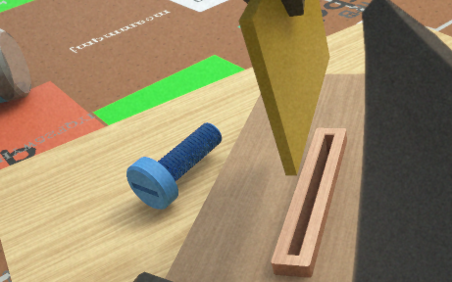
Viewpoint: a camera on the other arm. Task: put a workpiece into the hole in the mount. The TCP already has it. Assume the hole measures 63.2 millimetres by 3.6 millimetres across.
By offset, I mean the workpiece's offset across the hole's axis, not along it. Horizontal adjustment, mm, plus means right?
-2.7 mm

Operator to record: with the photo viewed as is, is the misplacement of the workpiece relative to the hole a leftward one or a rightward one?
Rightward

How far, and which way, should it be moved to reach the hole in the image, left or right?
2.7 mm left

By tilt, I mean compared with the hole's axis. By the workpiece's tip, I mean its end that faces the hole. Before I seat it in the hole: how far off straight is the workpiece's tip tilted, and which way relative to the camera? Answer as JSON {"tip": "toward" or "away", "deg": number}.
{"tip": "away", "deg": 2}

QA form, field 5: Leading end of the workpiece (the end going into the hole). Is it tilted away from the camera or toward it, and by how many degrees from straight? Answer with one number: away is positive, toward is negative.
2°

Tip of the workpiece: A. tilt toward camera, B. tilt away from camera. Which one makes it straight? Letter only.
A

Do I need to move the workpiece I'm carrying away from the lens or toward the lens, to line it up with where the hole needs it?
I need to move it toward the lens.

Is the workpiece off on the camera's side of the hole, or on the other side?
the other side

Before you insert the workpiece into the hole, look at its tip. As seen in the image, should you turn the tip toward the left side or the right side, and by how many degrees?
The left side, 5 degrees
